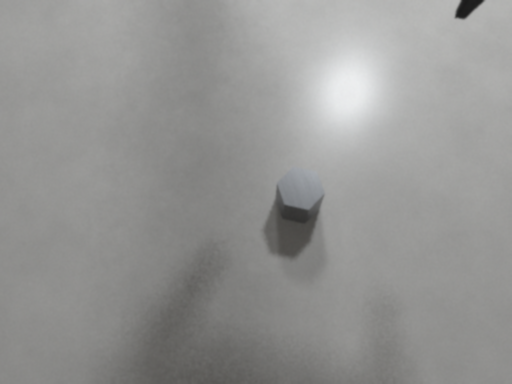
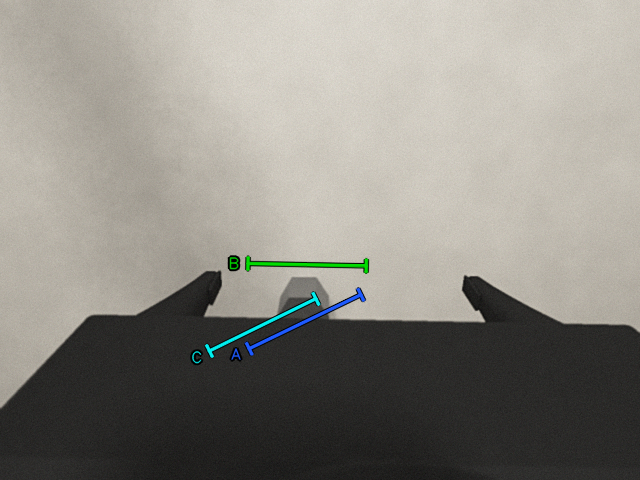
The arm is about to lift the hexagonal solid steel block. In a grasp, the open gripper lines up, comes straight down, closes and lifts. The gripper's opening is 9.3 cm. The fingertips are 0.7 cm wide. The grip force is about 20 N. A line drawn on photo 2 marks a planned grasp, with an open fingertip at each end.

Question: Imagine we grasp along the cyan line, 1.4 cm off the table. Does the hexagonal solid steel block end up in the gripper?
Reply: No
